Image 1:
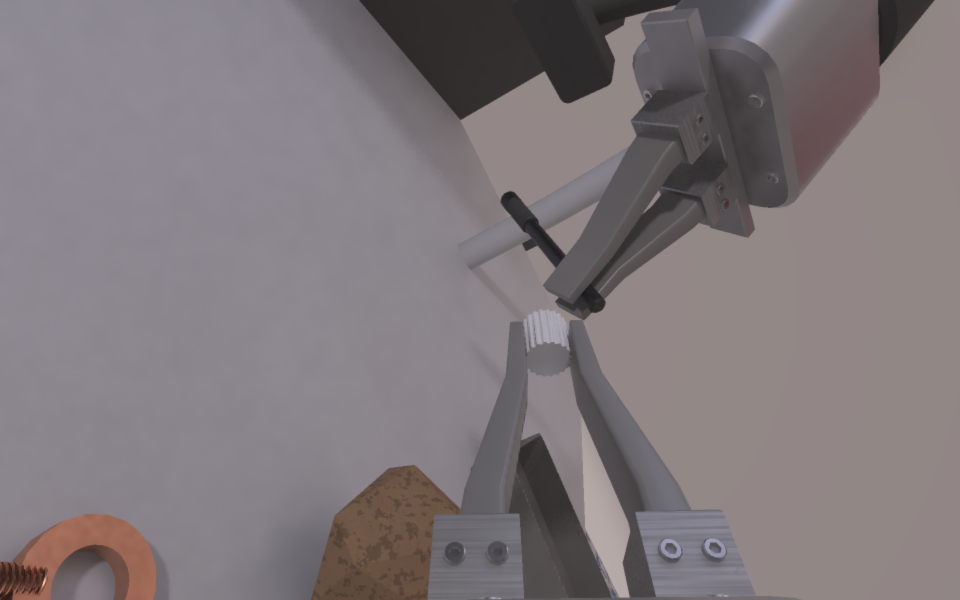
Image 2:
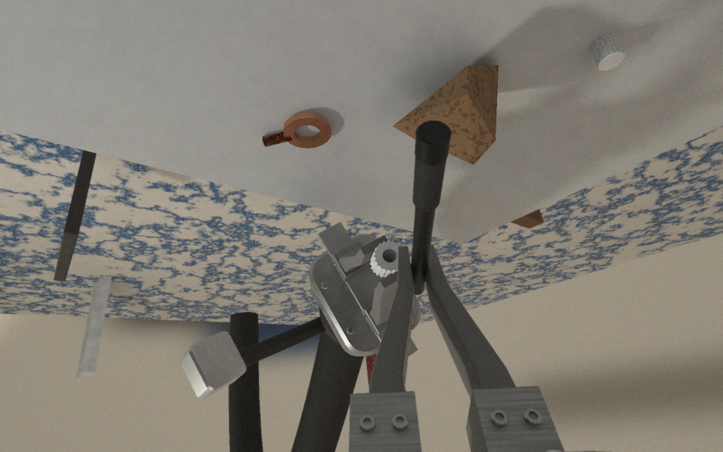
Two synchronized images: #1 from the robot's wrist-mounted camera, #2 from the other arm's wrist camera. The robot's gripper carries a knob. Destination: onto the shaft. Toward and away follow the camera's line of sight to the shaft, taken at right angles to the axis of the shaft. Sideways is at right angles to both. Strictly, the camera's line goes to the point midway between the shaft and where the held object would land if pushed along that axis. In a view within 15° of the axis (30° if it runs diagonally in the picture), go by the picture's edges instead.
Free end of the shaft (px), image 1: x=598, y=307
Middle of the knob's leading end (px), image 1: x=543, y=326
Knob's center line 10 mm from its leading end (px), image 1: x=546, y=347
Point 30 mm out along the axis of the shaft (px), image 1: x=648, y=367
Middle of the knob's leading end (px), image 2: x=389, y=255
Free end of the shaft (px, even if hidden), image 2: x=416, y=289
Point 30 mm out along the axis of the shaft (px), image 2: x=413, y=315
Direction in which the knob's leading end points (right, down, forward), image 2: [0.09, -0.32, -0.94]
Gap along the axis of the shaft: 2.4 mm
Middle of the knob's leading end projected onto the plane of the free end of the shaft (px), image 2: x=389, y=253
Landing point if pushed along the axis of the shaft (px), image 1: x=540, y=322
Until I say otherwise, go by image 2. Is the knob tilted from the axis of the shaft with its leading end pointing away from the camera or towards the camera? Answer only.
Towards
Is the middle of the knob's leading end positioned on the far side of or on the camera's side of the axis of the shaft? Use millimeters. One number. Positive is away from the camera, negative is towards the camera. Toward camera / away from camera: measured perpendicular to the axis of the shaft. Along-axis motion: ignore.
17.1
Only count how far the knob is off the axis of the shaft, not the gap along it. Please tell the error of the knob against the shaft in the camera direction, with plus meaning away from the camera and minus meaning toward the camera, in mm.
+17.1 mm
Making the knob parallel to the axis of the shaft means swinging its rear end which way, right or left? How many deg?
11 degrees right
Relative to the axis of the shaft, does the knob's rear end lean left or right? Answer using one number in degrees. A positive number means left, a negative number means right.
11
